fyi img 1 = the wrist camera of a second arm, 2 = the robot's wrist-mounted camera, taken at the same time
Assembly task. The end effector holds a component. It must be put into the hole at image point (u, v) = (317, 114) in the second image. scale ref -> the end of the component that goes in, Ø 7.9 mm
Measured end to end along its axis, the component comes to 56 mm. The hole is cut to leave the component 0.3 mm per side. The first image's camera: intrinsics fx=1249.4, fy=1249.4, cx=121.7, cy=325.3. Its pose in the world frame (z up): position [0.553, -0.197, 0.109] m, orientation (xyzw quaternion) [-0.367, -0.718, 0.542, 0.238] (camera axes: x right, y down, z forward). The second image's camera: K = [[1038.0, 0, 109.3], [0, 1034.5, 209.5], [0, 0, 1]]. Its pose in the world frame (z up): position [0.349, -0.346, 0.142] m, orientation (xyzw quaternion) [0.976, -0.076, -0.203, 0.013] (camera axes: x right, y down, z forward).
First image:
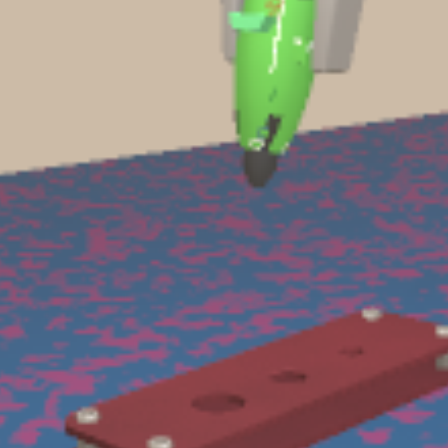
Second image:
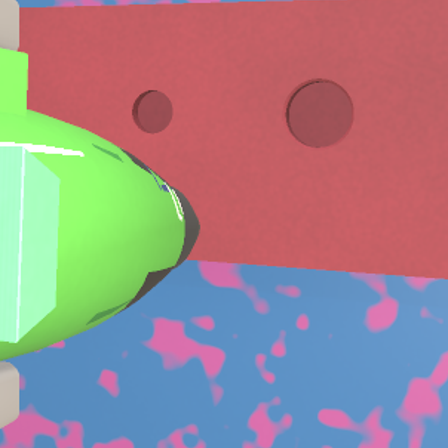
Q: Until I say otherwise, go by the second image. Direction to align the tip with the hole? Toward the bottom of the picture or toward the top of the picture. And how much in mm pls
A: 11.4 mm up
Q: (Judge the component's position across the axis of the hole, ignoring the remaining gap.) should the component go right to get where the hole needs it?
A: yes
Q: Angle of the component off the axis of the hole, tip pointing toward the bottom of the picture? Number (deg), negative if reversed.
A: 3
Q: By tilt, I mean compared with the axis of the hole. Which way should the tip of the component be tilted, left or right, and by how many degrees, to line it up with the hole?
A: Left, 12 degrees
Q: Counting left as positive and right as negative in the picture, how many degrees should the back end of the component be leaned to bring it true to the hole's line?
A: -12°
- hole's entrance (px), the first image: (288, 375)
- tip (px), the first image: (256, 186)
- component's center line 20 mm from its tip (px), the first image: (270, 97)
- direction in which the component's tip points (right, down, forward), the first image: [-0.13, 0.97, 0.20]
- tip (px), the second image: (182, 227)
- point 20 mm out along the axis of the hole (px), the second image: (279, 109)
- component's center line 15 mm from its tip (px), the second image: (85, 229)
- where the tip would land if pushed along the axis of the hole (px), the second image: (290, 204)
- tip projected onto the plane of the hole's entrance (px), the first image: (260, 361)
